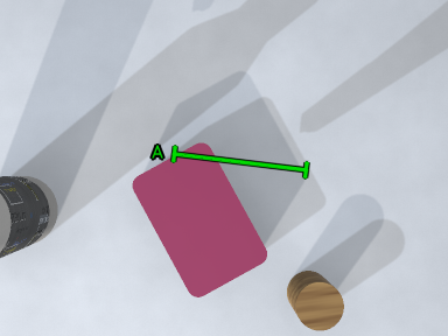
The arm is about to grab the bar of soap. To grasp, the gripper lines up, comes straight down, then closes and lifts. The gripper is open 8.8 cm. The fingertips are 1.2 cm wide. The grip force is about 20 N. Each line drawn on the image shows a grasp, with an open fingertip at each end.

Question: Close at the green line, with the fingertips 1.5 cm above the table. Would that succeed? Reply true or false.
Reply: false
